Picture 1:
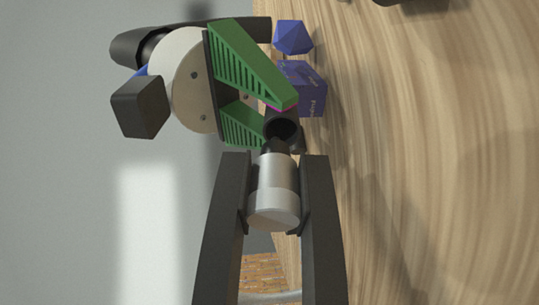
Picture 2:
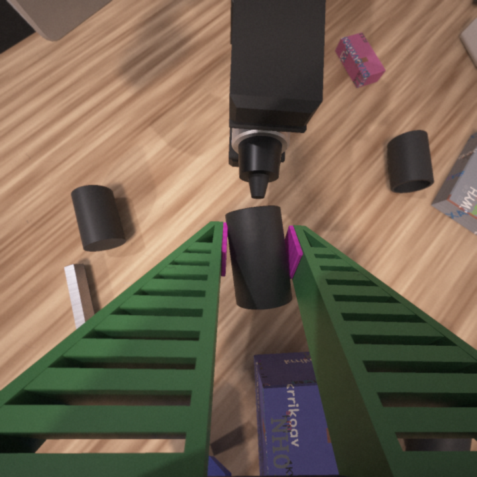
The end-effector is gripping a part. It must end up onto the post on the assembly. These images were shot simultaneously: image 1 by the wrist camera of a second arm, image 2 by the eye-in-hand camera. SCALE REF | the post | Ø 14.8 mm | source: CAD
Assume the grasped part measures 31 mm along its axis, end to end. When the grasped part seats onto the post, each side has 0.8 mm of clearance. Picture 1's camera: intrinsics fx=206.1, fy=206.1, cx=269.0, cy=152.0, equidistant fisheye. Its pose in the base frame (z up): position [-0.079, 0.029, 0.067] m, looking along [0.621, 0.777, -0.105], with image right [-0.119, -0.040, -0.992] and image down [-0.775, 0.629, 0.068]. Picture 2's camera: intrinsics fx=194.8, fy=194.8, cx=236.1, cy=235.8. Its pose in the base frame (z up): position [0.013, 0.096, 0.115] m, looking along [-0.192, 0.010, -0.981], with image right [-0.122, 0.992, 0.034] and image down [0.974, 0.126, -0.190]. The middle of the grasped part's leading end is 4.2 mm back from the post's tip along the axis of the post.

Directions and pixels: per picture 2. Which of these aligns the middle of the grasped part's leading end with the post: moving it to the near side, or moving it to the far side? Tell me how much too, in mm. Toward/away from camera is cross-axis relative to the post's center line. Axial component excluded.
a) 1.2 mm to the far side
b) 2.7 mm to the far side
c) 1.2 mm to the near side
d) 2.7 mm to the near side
d
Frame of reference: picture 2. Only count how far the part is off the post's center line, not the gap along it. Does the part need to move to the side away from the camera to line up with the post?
No
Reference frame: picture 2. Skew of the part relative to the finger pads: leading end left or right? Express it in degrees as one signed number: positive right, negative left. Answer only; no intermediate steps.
-9.8
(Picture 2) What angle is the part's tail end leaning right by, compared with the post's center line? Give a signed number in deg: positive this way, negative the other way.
9.7
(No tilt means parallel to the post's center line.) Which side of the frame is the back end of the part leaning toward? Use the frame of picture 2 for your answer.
Right
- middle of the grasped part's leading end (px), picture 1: (281, 132)
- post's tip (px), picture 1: (275, 140)
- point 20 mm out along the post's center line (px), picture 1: (276, 115)
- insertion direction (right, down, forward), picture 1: [-0.04, 0.72, -0.69]
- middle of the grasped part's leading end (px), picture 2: (252, 211)
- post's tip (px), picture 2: (257, 197)
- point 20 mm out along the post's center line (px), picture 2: (255, 257)
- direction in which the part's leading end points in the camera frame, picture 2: [-0.13, -0.99, 0.02]
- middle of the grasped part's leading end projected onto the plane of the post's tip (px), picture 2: (252, 199)
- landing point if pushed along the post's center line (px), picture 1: (281, 138)
